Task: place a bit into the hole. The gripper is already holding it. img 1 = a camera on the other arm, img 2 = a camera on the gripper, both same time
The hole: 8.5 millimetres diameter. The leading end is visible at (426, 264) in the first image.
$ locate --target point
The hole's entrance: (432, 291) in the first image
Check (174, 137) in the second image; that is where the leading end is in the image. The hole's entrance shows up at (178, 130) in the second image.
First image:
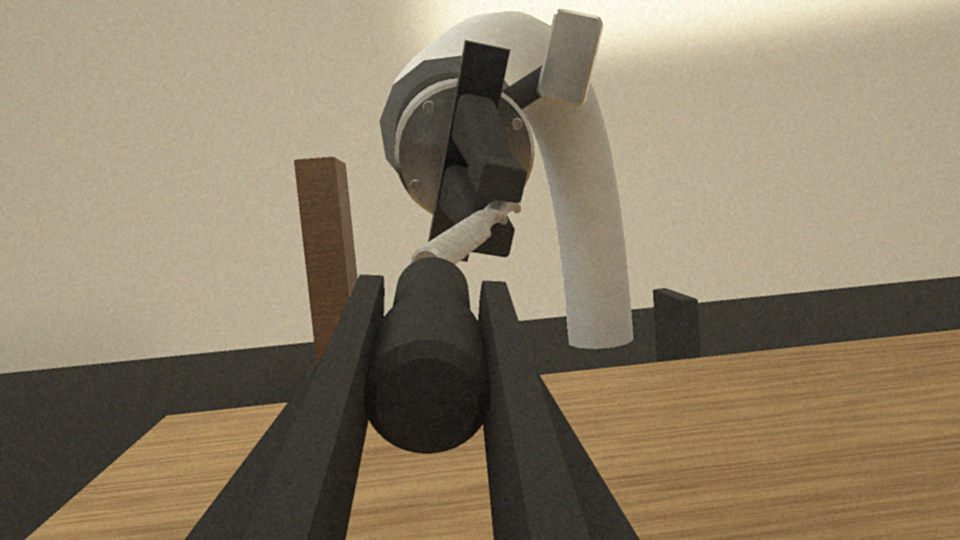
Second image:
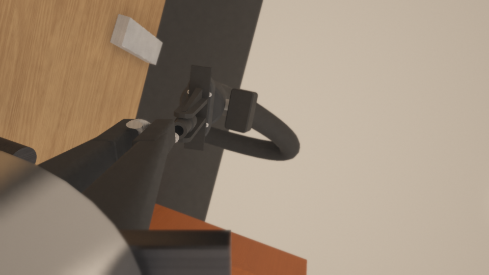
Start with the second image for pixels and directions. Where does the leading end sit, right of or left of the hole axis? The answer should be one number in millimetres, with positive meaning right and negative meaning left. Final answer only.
0.1

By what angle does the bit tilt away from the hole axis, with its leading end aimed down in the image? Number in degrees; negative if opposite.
18

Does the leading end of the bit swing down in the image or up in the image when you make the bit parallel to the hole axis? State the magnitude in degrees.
up, 18°

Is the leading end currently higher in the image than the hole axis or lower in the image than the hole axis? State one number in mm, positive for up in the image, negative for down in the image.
-1.5

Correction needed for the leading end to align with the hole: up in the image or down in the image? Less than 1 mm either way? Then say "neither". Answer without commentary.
up

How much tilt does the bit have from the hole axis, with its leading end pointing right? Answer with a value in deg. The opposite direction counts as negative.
-1
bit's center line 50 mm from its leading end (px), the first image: (488, 220)
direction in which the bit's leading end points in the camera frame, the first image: [-0.27, 0.25, -0.93]
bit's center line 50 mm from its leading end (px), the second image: (155, 131)
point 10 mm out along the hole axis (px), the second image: (175, 133)
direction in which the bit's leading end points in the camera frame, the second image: [-0.02, 0.07, 1.00]
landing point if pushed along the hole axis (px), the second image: (178, 132)
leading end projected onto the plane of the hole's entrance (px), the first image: (424, 289)
